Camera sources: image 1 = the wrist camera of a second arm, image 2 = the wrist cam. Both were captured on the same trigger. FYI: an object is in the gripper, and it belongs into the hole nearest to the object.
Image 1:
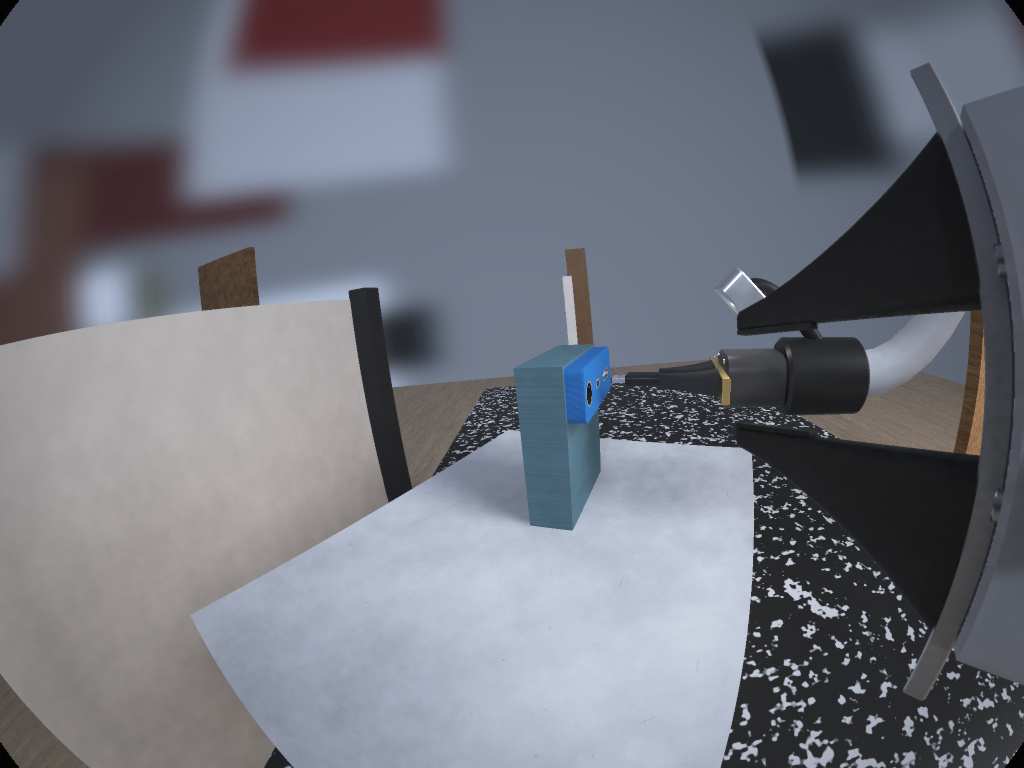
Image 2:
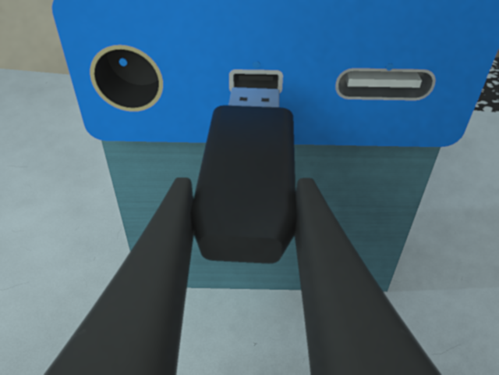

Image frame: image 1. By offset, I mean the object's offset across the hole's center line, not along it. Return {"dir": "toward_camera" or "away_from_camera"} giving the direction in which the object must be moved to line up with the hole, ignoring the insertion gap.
{"dir": "away_from_camera"}

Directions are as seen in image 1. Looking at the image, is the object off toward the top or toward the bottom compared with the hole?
It's off toward the top of the image.

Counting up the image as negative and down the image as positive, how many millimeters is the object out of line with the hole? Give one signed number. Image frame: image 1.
-3.2 mm

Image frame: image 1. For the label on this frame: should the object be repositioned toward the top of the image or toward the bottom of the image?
Bottom

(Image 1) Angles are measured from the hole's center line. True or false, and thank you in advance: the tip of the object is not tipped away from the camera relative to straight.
False
